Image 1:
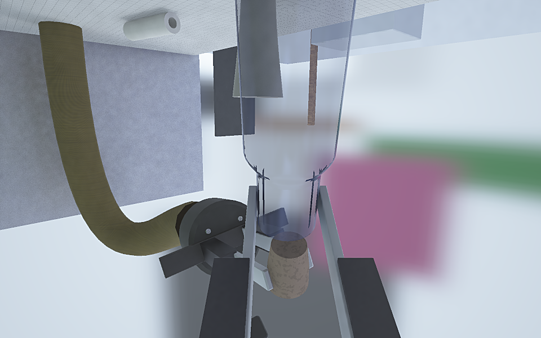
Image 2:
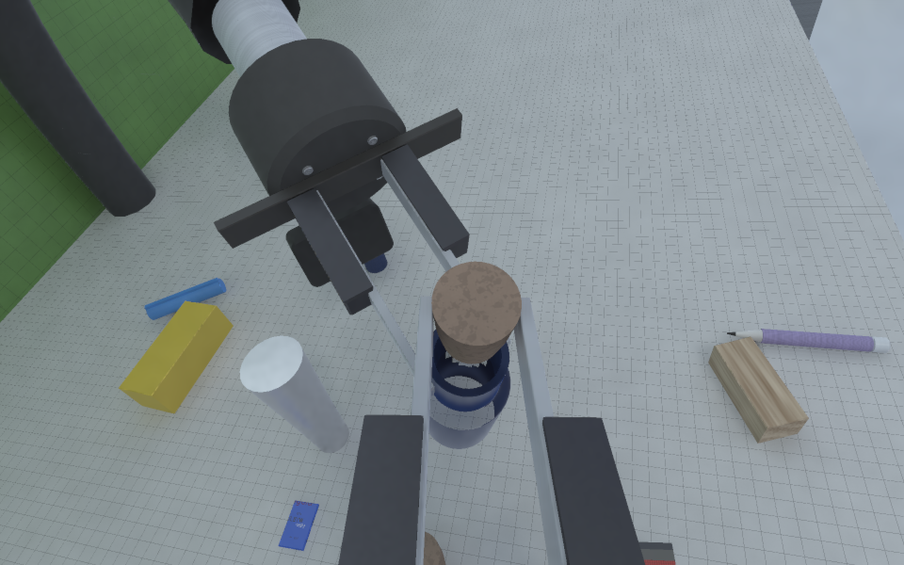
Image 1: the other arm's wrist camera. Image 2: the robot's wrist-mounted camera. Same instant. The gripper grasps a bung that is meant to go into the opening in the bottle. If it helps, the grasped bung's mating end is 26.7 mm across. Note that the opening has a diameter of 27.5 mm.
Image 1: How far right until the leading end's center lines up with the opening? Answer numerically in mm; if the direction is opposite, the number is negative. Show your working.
Leading end at (289,244), opening at (286,220)
Gap along the axis ≈ 17.6 mm
Pushed straight in, it lands at (290,222)
Its miss has a component of 3.5 px right
Scale that way ≈ 1.72 px/mm
Offset = 3.5 / 1.72 = 2.0 mm
Answer: -2.0
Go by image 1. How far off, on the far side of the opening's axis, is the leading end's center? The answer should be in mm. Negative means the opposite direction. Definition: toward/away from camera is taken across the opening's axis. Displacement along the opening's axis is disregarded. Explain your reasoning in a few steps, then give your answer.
Image 1: leading end at (289,244), opening at (286,220)
Image 2: leading end at (471,334), opening at (467,354)
Let g be the gap along the axis, d the offset away from image 1's camera, and s the offset to the right in image 1
s ≈ 2.0 mm
In image 1 it looks 14.3 mm out along the axis: 0.74 g - 0.67 d + 0.01 s = 14.3
In image 2 it looks 0.2 mm across the axis (right is positive): 0.71 d + 0.7 s = 0.2
Solving: g = 17.8 mm, d = -1.7 mm
Answer: -1.7
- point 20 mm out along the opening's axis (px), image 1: (285,244)
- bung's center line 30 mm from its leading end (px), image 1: (287,276)
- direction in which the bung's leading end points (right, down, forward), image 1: [0.00, -0.84, -0.54]
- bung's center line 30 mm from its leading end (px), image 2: (476,306)
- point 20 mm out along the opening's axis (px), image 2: (470,339)
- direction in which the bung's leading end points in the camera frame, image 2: [-0.02, 0.40, 0.92]
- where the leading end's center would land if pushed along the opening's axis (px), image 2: (469,348)
